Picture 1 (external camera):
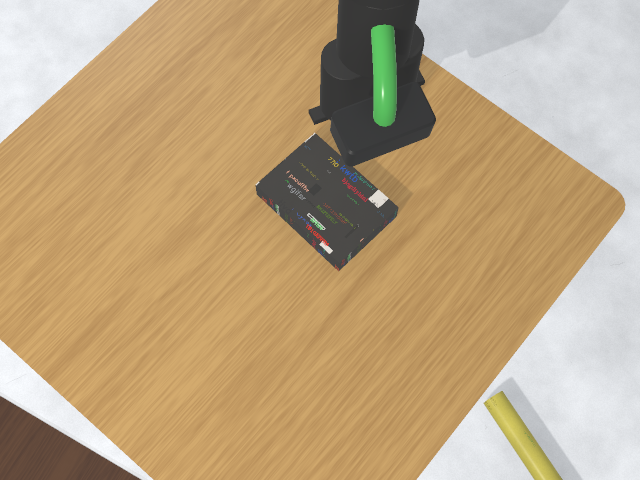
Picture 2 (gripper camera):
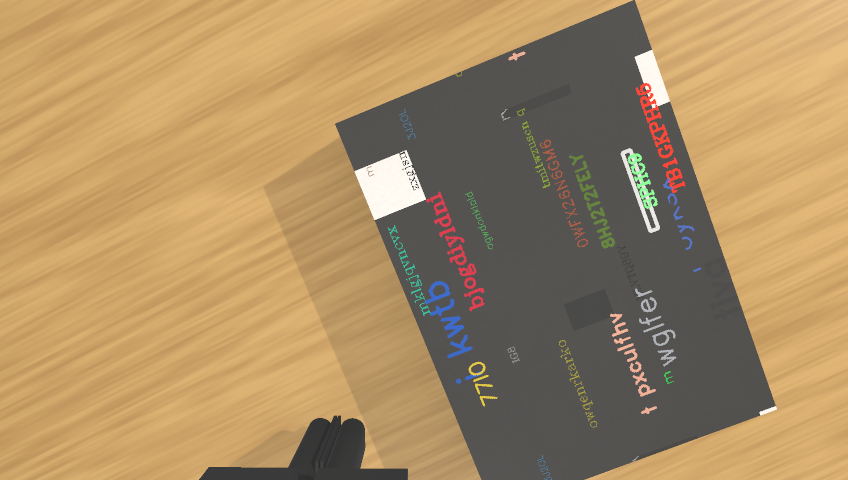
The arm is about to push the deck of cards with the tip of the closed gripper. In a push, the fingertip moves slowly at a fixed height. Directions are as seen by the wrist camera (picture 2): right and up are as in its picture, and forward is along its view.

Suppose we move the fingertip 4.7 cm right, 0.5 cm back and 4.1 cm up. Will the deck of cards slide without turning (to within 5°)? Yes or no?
Yes

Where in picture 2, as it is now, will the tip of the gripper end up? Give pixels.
(547, 260)
